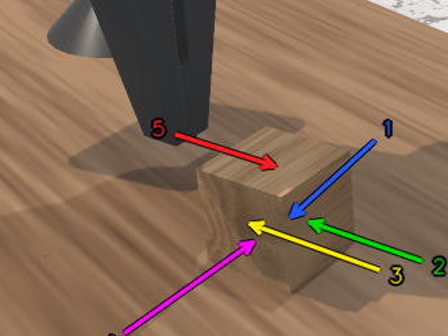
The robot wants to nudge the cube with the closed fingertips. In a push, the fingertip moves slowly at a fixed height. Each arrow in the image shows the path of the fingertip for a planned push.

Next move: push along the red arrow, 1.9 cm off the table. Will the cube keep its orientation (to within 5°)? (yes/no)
no
